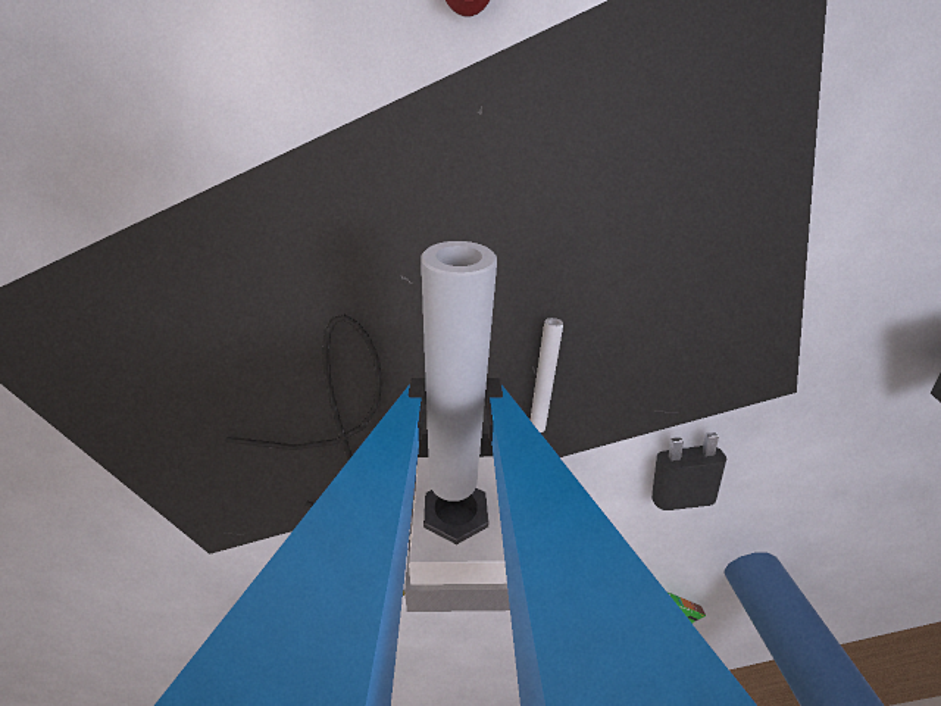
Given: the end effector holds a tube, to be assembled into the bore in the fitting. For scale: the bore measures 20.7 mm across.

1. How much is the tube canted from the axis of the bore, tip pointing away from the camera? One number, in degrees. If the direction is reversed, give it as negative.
7
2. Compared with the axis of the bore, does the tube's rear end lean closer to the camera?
yes
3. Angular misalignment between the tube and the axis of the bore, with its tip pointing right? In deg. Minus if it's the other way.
-1
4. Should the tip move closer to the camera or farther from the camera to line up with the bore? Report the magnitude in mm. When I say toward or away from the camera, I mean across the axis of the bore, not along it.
9 mm farther
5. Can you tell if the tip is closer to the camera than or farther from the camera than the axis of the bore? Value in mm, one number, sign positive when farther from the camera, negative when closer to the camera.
-9
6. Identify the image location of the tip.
(453, 479)
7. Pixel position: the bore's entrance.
(455, 506)
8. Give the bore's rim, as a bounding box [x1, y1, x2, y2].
[434, 489, 477, 525]
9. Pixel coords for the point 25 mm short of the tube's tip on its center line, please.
(454, 441)
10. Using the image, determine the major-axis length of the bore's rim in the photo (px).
43
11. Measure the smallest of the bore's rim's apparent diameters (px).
36
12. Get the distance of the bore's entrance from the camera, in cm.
20.9 cm
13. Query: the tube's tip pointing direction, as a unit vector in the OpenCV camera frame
[-0.02, 0.78, 0.63]
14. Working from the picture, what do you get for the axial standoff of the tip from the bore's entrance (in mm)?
29
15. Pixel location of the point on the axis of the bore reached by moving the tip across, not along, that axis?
(456, 463)
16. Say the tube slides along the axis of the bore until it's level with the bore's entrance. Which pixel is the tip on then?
(453, 522)
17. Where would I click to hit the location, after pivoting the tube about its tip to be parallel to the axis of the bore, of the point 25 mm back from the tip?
(453, 435)
